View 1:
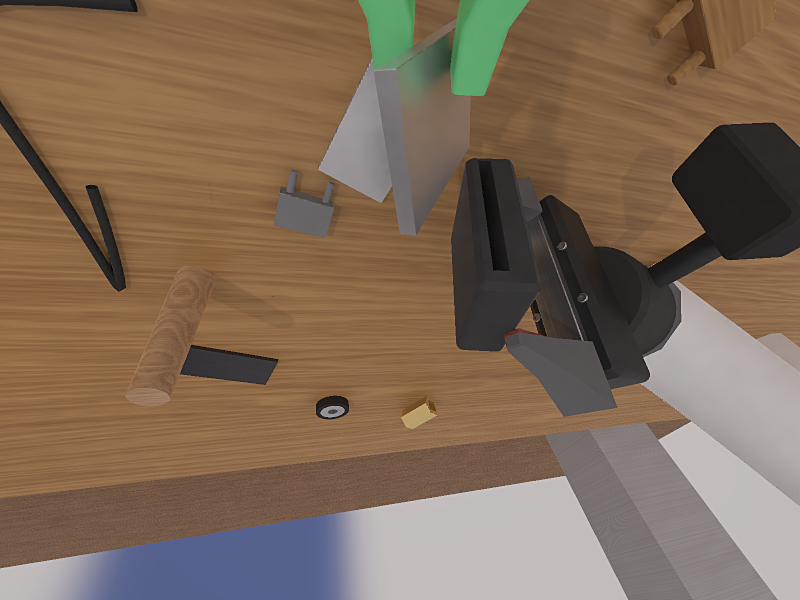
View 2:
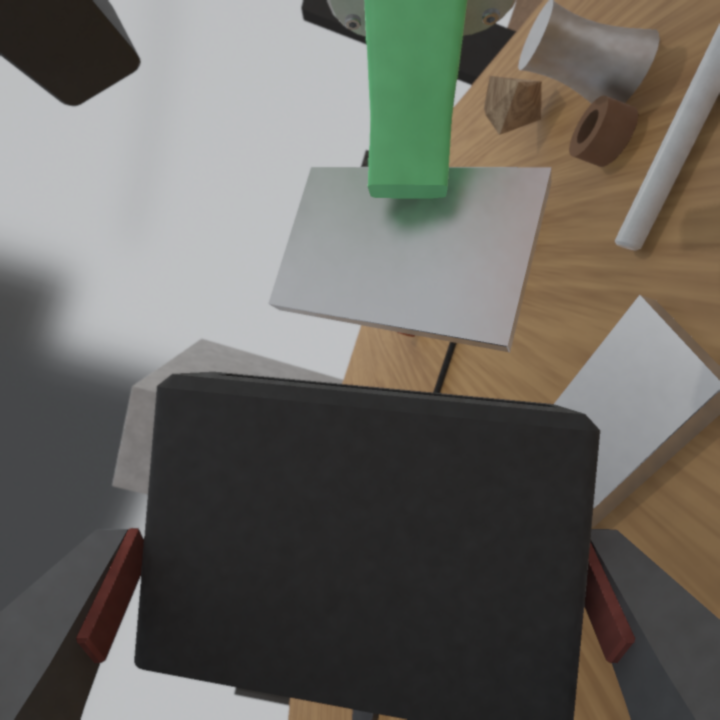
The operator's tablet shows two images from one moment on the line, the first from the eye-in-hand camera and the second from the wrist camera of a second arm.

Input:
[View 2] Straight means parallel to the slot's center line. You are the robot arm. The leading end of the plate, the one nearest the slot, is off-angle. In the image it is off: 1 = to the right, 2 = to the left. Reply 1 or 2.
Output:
2
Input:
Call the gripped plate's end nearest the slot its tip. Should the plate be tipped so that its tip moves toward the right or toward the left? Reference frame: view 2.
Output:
Its tip should move toward the right.
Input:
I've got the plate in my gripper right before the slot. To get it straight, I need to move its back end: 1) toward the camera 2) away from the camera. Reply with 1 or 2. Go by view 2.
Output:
1
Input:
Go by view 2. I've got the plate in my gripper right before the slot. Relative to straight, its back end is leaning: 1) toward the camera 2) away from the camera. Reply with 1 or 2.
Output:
2
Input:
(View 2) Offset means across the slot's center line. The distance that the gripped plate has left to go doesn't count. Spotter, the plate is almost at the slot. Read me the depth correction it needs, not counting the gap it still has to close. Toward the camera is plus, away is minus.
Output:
+23.6 mm
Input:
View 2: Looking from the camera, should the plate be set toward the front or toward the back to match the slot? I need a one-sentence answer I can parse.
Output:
It should be set toward the front.
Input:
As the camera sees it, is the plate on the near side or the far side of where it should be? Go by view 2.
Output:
the far side
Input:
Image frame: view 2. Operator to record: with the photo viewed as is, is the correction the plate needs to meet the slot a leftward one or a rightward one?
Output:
Rightward
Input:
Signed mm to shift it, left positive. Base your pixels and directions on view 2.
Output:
-2.3 mm
